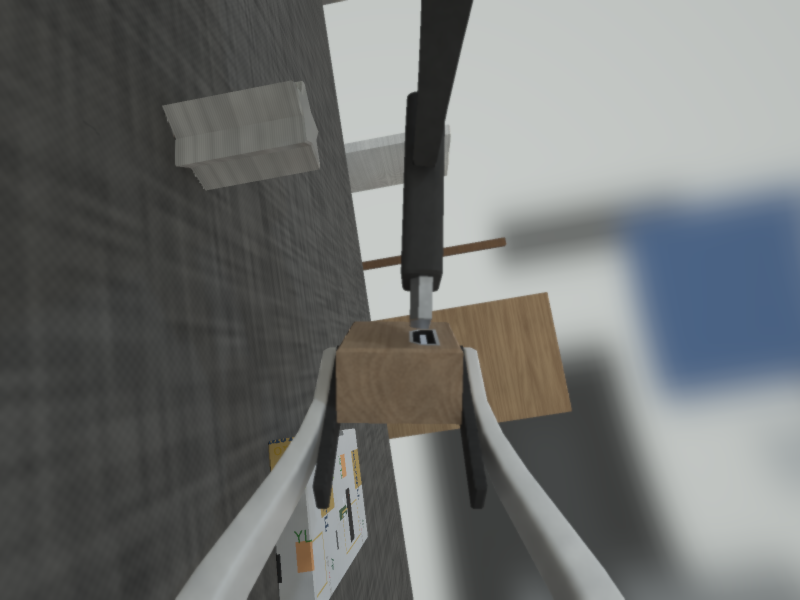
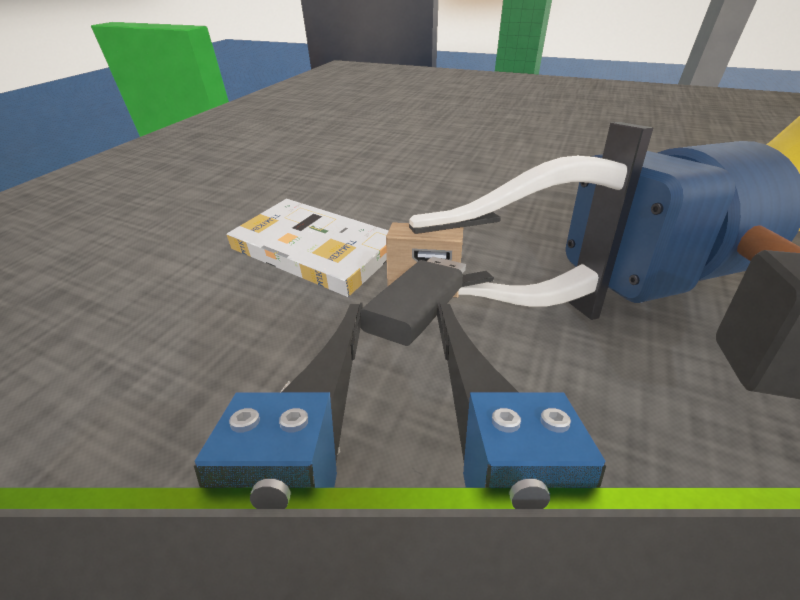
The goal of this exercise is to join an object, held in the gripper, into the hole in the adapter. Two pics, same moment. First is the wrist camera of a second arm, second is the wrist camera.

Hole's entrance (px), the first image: [423, 336]
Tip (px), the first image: [420, 324]
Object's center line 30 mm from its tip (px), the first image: [423, 193]
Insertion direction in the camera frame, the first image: [-0.01, 0.99, 0.14]
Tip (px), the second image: [448, 265]
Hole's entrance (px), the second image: [431, 256]
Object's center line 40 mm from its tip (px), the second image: [399, 312]
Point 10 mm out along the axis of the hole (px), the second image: [429, 268]
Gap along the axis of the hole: 4.3 mm
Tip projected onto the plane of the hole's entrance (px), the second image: [449, 260]
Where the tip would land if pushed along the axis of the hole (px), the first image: [419, 344]
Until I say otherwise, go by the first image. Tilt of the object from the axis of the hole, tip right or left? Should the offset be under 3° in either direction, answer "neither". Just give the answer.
neither
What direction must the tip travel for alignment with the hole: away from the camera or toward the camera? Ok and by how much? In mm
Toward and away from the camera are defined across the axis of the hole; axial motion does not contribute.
Away, 7.1 mm
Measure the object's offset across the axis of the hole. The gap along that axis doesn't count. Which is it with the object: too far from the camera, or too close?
Too close to the camera, 7.1 mm.
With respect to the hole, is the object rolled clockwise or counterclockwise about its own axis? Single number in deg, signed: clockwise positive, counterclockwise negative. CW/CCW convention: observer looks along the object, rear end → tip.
1
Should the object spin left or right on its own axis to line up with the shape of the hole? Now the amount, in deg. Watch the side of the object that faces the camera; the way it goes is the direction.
Right, 1°
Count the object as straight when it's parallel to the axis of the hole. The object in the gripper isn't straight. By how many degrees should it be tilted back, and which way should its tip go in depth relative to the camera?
20°, tip away from the camera
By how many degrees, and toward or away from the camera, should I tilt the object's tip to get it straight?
20 degrees, away from the camera.
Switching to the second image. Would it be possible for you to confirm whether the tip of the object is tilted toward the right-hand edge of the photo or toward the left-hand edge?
It is tilted toward the right-hand edge.
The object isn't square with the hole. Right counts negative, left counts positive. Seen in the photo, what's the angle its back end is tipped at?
20°
